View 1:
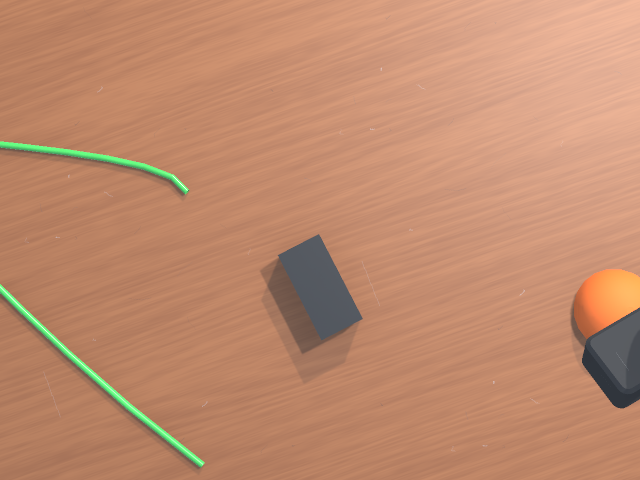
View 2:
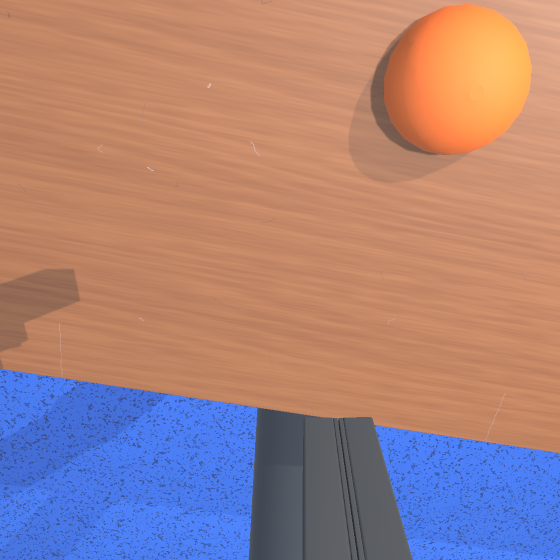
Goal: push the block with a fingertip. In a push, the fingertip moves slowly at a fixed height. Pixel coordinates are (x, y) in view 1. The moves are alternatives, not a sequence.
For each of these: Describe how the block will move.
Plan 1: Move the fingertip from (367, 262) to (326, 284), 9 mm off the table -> It slides along with almost no turn.
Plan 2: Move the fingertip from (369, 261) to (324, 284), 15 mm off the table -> It slides along with almost no turn.
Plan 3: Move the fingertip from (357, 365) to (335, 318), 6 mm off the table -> It slides along with almost no turn.
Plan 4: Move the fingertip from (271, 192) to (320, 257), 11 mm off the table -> It slides, and turns clockwise by about 5° (seen from above).
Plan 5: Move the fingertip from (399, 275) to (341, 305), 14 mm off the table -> It slides, and turns clockwise by about 20° (seen from above).
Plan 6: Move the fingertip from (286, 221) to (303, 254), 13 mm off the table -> It slides along with almost no turn.
